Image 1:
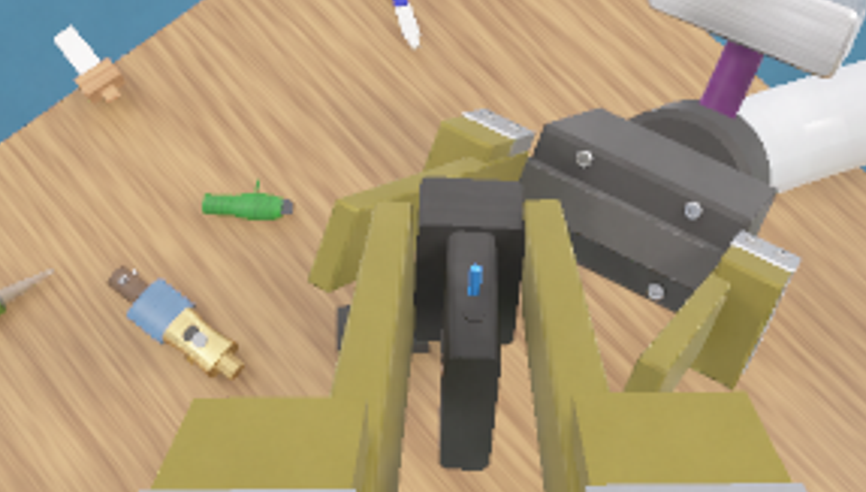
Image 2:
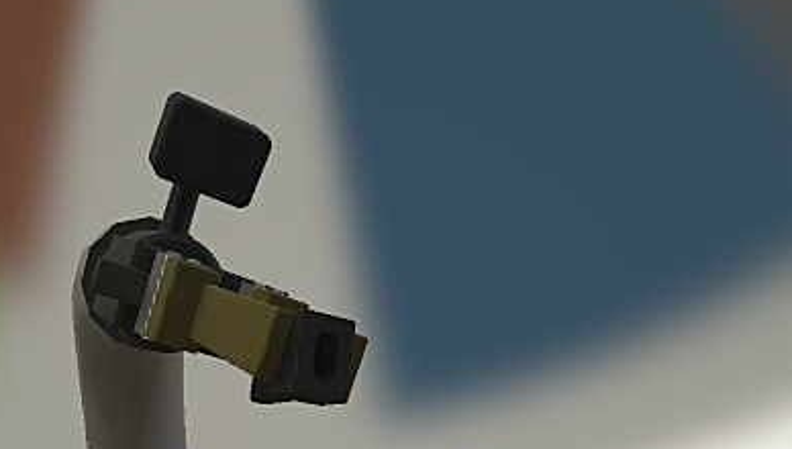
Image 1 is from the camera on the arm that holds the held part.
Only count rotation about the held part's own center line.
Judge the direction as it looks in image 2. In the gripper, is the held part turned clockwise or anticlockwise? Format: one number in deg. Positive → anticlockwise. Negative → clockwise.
4.7

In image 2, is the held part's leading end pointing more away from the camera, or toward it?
toward
